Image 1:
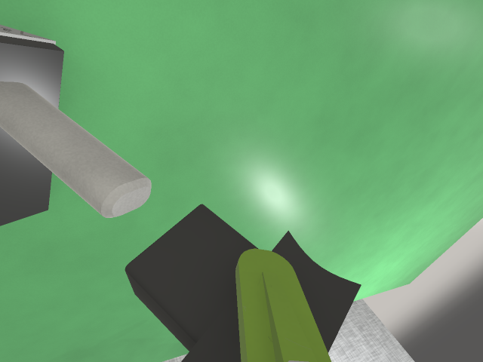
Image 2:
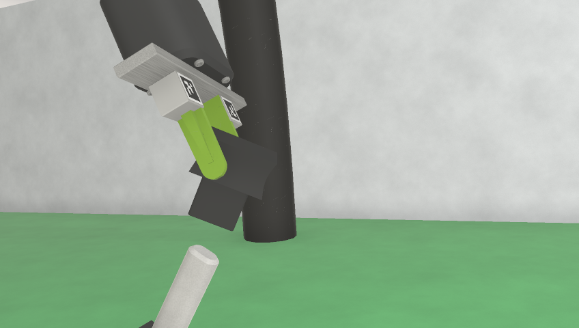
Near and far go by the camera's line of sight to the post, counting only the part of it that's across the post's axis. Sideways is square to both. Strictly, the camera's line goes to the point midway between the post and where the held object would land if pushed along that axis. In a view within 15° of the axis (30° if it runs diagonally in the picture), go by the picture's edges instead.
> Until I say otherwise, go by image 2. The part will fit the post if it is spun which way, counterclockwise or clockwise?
clockwise

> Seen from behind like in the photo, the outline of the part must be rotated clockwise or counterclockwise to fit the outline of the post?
clockwise

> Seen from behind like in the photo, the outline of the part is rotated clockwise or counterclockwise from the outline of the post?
counterclockwise

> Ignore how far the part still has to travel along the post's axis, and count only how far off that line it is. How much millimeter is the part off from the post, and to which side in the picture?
4.5 mm to the left

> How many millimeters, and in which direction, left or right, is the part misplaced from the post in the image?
4.5 mm, left

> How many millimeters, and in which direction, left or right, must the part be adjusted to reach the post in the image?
4.5 mm, right

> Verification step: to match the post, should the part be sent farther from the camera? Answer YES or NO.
NO

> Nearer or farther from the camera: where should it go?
nearer

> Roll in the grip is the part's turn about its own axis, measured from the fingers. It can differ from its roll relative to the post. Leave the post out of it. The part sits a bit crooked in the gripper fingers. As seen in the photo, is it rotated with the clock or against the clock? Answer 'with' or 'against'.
against

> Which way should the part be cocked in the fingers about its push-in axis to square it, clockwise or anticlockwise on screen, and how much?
clockwise, 24°

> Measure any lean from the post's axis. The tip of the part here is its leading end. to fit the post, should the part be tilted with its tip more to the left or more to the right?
left
